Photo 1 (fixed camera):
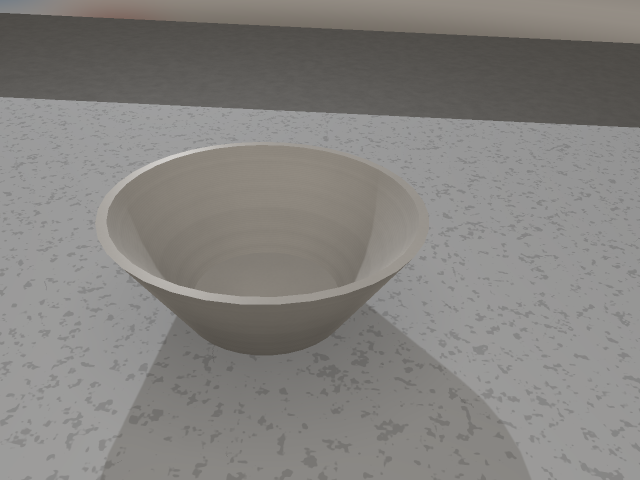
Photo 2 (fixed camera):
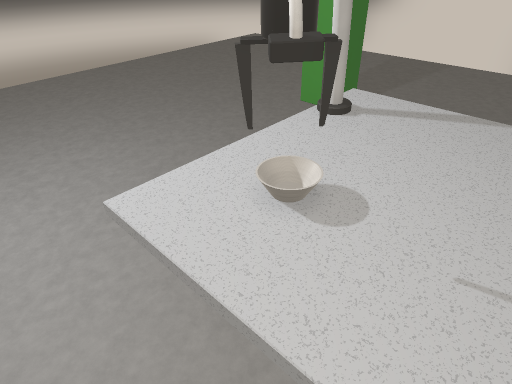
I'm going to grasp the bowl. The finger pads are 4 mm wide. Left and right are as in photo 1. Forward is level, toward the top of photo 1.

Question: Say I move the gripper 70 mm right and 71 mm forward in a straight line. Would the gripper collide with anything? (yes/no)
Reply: no
